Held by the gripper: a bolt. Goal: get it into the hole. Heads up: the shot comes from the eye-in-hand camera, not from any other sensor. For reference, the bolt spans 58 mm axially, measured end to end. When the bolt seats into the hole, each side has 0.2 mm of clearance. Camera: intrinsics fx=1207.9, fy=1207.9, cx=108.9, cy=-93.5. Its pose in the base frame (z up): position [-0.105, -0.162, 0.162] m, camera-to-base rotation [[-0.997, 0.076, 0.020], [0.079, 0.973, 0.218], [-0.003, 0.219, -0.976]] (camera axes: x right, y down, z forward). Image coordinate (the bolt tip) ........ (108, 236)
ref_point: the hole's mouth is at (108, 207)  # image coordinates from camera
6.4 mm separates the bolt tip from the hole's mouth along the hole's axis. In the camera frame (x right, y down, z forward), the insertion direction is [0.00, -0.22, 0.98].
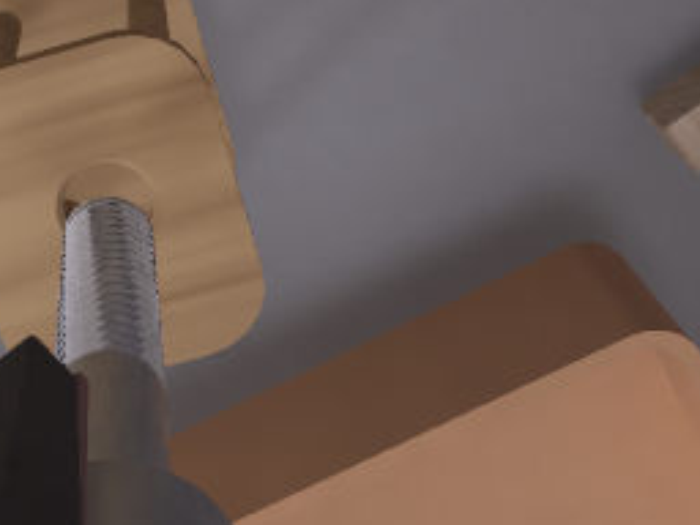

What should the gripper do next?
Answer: It's lined up and straight, so guide it straight in.
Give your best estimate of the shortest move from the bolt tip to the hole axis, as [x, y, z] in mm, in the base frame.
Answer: [0.0, -0.1, 0.0]
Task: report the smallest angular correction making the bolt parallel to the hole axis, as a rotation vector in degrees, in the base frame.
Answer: [0, 0, 0]
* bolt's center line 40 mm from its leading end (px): (108, 495)
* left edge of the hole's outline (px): (62, 207)
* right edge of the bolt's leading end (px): (153, 236)
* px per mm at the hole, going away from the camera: 8.2
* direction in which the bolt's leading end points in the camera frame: [0.00, -0.22, 0.97]
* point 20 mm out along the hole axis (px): (108, 303)
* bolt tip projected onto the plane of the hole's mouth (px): (109, 208)
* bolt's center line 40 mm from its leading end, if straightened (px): (107, 493)
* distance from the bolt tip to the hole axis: 0 mm
